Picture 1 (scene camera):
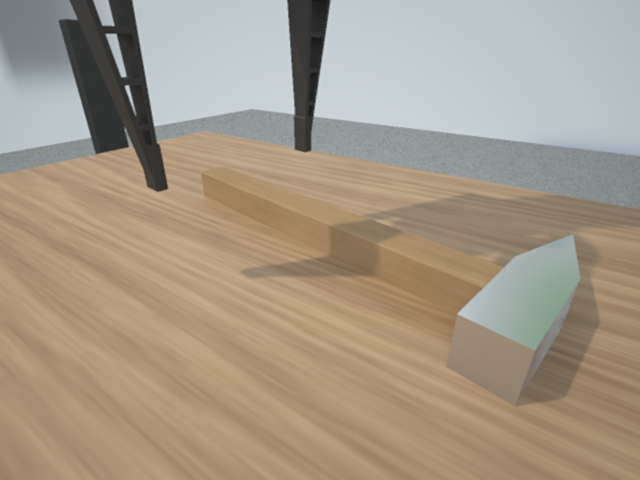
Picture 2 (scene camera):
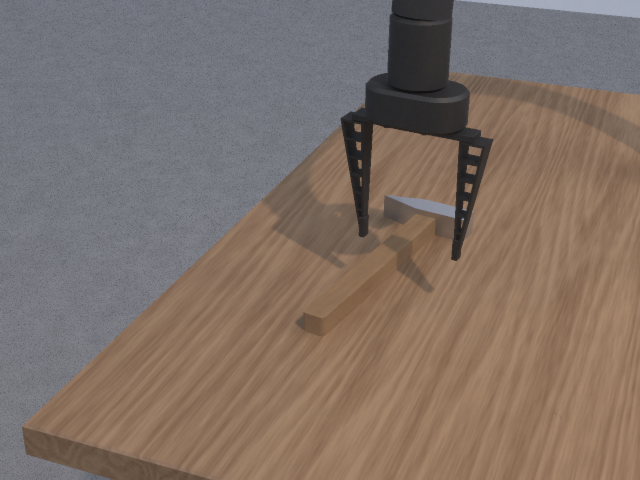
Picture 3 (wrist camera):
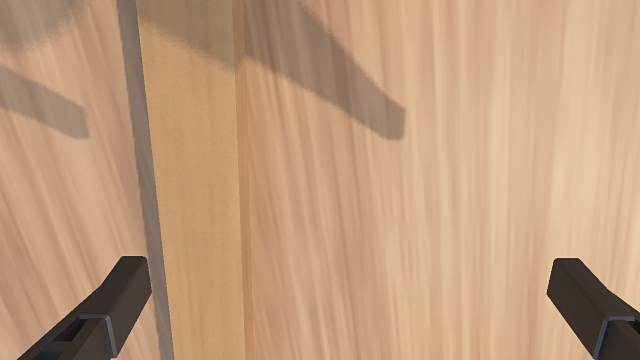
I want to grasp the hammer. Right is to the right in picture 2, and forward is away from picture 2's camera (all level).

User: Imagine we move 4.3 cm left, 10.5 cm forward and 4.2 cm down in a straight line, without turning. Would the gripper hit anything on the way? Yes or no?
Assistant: Yes
